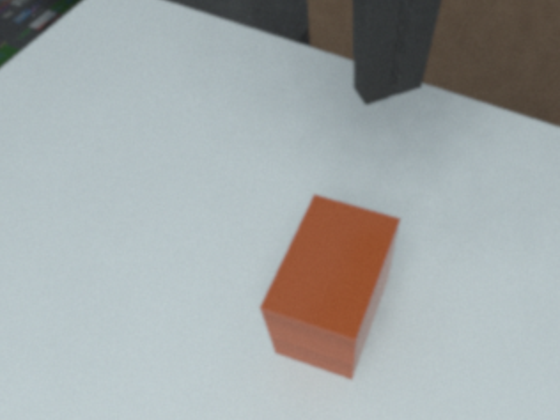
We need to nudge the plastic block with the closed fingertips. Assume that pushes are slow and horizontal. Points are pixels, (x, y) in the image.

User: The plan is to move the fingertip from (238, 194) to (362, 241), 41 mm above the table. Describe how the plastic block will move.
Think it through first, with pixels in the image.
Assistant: In the image, it goes mostly right.
The center of mass is at (333, 290). Projected to the push's height, it's at (333, 272).
The push's line passes above the center of mass.
Pushing right, above the center of mass, turns it clockwise.
Answer: It slides, and turns clockwise by about 45° (seen from above).
